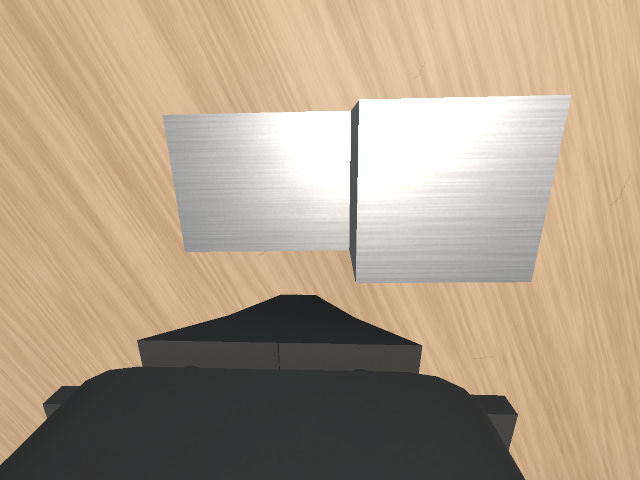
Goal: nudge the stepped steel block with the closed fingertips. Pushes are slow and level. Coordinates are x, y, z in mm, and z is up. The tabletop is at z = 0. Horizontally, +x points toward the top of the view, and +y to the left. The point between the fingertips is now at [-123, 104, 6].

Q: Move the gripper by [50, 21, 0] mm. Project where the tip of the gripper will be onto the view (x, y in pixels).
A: [231, 171]

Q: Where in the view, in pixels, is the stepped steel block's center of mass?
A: [370, 185]

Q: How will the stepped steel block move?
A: It slides, and turns clockwise by about 30° (seen from above).
